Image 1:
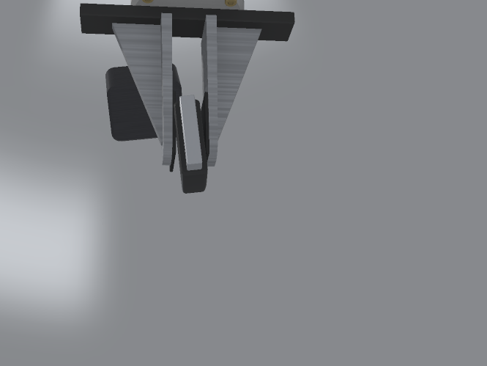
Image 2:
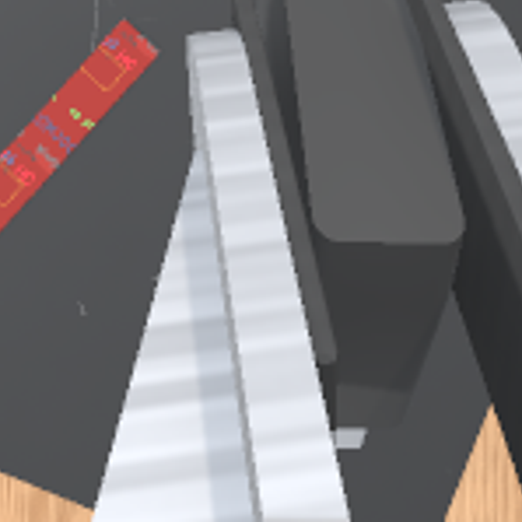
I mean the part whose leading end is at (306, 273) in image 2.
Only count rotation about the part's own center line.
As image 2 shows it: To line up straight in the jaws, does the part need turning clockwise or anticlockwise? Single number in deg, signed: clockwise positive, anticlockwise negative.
-5.8
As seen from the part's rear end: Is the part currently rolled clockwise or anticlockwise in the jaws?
clockwise
